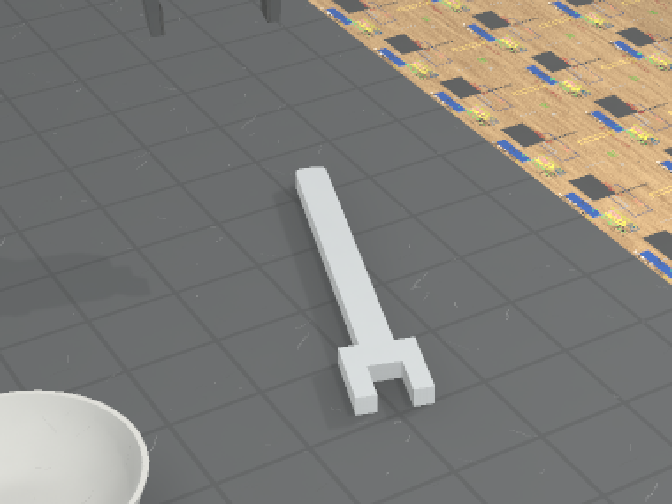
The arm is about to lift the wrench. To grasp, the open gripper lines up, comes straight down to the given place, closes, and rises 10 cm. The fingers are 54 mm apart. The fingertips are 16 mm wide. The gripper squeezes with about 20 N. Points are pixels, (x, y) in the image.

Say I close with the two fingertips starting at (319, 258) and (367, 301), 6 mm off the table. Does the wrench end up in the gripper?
No
